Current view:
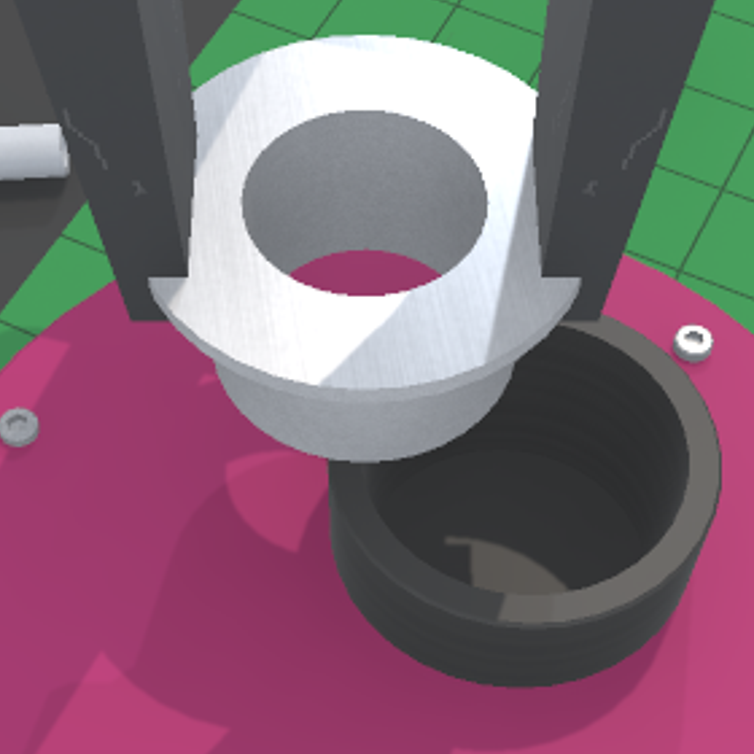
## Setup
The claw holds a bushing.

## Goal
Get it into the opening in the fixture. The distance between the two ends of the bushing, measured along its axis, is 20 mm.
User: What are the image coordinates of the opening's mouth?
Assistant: (524, 451)
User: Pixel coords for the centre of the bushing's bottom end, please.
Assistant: (364, 334)
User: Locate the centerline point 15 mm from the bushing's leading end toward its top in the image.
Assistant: (364, 233)
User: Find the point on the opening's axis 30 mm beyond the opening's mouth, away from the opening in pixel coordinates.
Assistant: (560, 247)
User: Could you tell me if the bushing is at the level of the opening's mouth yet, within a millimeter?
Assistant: Yes
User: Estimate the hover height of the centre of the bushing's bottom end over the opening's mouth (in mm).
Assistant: 0.3 mm
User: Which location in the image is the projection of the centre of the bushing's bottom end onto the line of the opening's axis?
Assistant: (524, 449)
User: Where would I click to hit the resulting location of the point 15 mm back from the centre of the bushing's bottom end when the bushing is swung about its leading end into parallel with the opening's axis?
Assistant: (364, 235)
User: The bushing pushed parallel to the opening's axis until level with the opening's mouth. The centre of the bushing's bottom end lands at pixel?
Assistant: (364, 335)
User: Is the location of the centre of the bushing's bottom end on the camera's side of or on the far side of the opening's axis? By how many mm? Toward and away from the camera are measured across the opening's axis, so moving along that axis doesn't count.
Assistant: Far side, 13.1 mm
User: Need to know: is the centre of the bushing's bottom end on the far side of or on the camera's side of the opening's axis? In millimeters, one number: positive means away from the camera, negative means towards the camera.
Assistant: 13.1
